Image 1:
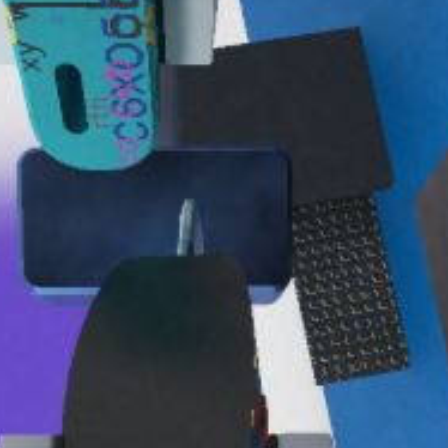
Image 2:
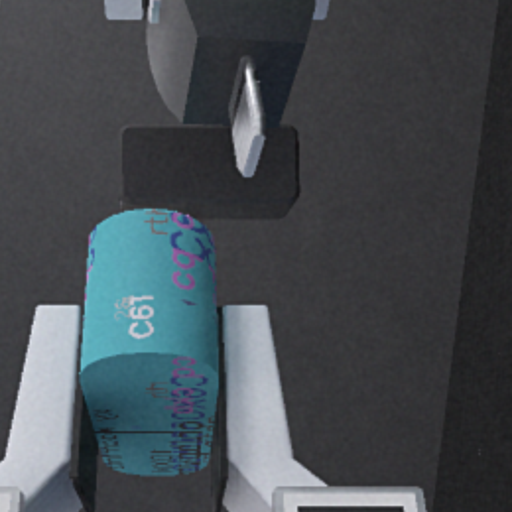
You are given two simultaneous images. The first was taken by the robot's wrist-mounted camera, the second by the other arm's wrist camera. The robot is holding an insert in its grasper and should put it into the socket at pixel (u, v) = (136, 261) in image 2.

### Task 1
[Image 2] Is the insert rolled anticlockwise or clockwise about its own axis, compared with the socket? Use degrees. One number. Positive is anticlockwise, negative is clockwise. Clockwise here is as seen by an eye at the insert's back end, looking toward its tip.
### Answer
8
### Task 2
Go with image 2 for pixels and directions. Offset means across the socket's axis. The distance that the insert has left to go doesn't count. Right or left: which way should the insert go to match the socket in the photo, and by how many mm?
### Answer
Left, 16 mm
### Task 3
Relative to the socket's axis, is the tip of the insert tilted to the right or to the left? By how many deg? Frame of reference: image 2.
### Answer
Right, 4 deg
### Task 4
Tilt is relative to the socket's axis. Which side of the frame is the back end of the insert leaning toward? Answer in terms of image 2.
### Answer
Left
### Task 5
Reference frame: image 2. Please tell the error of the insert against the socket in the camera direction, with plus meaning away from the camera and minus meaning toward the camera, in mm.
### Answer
-15 mm
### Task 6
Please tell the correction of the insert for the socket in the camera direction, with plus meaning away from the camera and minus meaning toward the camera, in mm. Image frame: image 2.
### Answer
+15 mm
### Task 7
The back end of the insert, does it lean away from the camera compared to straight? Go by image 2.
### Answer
Yes
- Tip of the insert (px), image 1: (193, 218)
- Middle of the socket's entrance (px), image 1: (71, 100)
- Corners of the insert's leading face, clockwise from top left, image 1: (184, 199), (195, 198), (202, 237), (192, 237)
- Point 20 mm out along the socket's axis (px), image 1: (63, 223)
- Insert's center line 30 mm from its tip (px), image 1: (178, 395)
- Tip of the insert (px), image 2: (253, 156)
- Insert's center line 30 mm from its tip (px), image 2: (228, 10)
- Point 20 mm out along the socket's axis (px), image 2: (139, 154)
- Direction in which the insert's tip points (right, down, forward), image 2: [0.07, 0.85, -0.51]
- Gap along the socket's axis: 6 mm
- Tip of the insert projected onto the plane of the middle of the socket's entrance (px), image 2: (255, 193)
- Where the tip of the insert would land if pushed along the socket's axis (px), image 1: (193, 186)
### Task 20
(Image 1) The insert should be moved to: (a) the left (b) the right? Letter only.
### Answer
a
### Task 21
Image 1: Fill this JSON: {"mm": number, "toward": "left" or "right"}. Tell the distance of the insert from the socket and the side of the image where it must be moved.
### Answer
{"mm": 17, "toward": "left"}
